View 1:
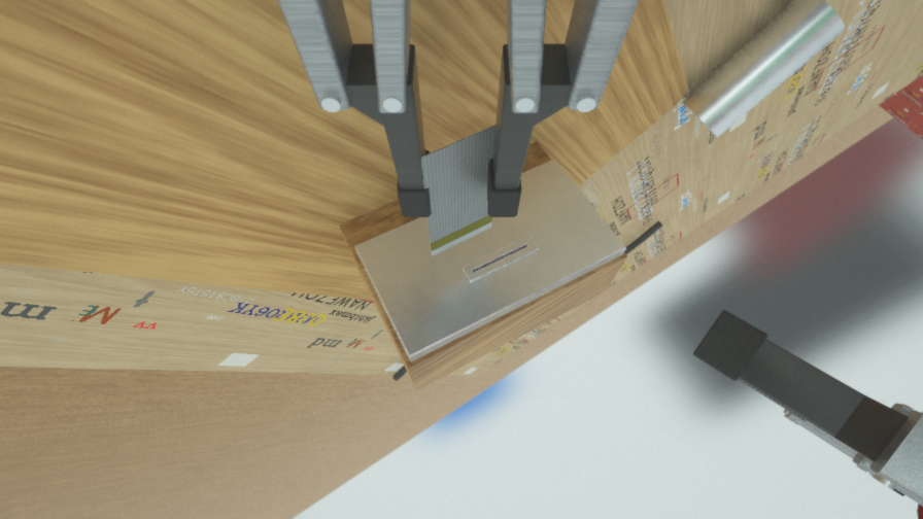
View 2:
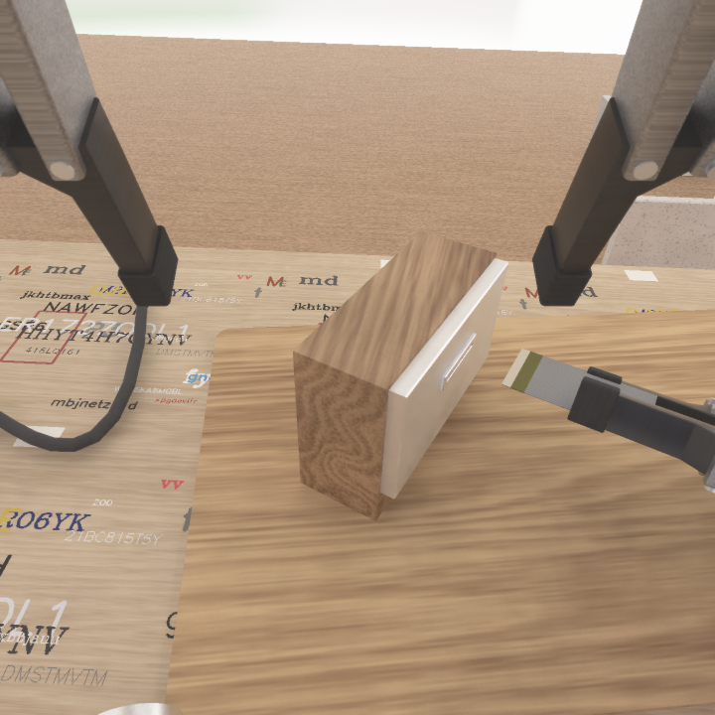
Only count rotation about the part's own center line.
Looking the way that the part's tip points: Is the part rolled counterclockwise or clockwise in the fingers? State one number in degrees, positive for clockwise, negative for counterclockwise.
-30
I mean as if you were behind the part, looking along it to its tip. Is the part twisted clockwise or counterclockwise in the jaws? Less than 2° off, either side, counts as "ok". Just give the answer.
counterclockwise
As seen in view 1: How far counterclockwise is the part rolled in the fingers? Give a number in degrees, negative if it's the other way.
30
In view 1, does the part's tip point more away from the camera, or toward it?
away
